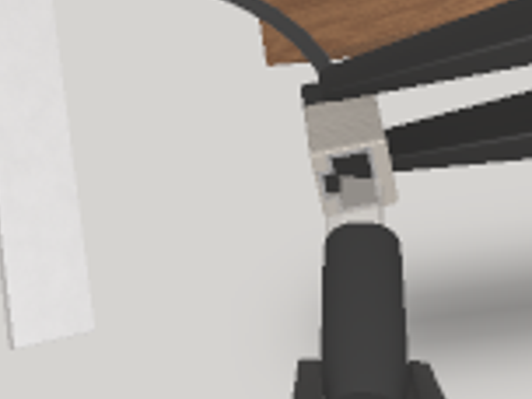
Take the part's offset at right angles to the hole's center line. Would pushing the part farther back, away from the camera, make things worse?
No
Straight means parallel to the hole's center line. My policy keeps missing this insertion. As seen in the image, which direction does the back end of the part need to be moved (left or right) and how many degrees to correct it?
Right, 6 degrees
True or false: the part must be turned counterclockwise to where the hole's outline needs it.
True
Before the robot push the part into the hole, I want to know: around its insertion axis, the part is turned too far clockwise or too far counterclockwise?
Too far clockwise
